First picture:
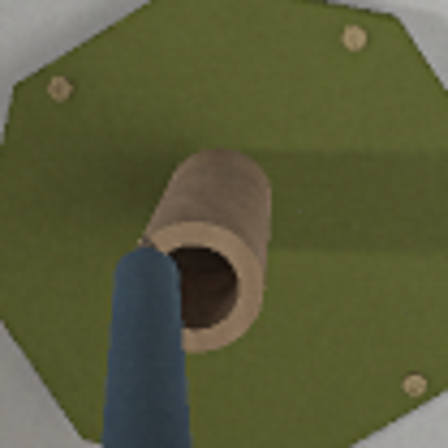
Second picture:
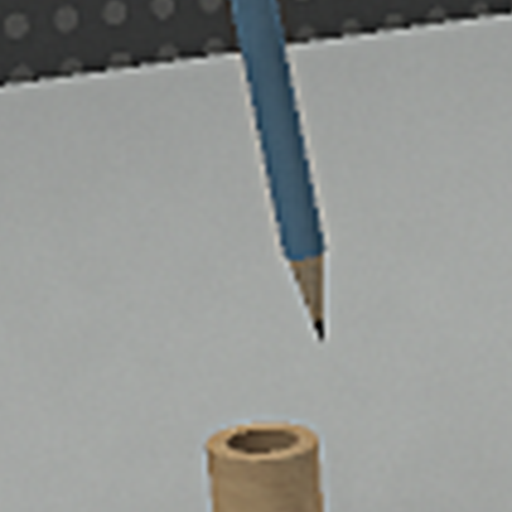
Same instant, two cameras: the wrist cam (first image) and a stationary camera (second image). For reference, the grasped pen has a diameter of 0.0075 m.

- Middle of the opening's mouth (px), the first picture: (193,287)
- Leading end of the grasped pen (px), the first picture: (146,238)
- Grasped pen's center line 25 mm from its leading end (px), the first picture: (146,299)
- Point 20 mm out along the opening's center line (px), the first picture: (182,325)
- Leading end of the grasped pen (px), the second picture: (322,339)
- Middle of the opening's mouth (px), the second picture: (262,441)
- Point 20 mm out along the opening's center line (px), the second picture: (252,336)
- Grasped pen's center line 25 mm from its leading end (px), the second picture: (295,207)
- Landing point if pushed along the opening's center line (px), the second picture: (330,444)
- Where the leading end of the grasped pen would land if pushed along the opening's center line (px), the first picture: (161,208)
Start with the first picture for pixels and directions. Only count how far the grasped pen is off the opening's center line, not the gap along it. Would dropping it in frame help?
Yes
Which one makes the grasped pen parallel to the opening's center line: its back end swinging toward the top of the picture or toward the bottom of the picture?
Up
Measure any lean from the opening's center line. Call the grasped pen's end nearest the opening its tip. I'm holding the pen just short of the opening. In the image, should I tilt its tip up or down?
Down
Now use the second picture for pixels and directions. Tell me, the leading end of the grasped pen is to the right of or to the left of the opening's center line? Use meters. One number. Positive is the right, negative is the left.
0.0122
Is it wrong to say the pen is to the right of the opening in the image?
No
